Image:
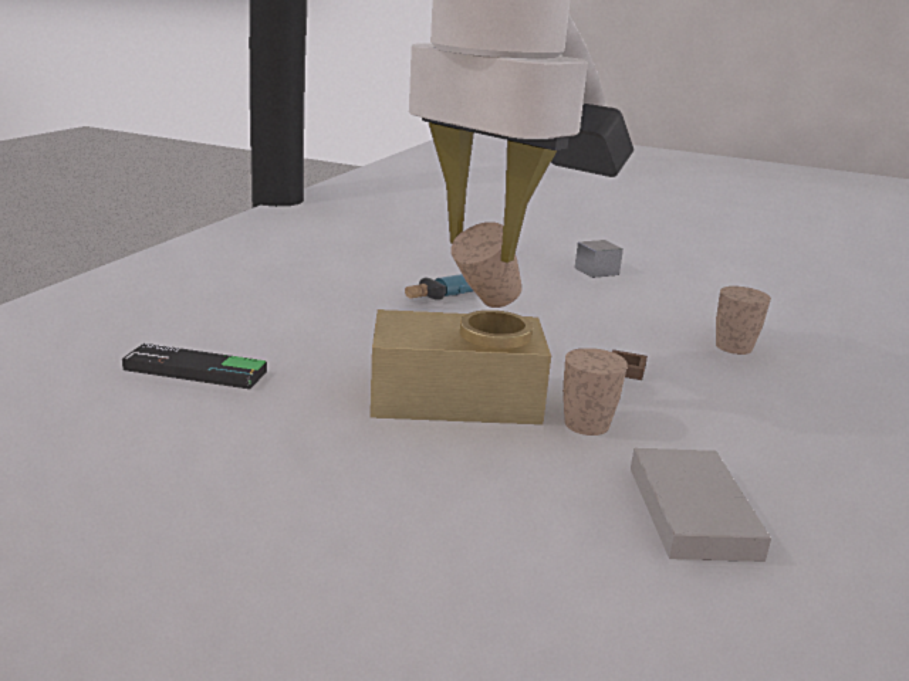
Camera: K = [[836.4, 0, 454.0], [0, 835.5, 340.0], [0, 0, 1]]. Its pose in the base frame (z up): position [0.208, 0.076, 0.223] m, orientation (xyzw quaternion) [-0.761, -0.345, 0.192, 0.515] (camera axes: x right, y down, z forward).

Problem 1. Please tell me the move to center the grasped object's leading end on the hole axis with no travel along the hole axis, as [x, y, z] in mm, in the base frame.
[15.1, -18.9, 0.0]

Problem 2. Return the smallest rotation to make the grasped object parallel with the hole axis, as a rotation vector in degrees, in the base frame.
[-32, 2, 0]

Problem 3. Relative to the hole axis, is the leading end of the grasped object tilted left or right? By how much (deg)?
Right, 22.3 degrees

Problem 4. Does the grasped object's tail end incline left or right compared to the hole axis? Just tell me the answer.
Left

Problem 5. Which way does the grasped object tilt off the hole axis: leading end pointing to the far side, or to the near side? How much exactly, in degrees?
Far side, 24.2 degrees

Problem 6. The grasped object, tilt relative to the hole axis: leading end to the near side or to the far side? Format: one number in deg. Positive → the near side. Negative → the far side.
-24.2

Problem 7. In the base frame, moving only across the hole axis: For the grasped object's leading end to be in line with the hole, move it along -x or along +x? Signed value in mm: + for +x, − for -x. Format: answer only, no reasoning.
15

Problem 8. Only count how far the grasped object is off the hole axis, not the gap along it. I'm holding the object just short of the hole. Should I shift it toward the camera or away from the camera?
I should shift it toward the camera.

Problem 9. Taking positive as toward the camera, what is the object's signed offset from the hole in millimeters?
-24 mm

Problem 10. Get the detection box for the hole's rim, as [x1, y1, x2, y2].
[468, 312, 525, 334]

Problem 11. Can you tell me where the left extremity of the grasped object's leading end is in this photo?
[481, 296]

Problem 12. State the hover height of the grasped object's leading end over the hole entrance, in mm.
9 mm

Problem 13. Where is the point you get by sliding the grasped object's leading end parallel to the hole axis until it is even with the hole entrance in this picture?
[500, 307]
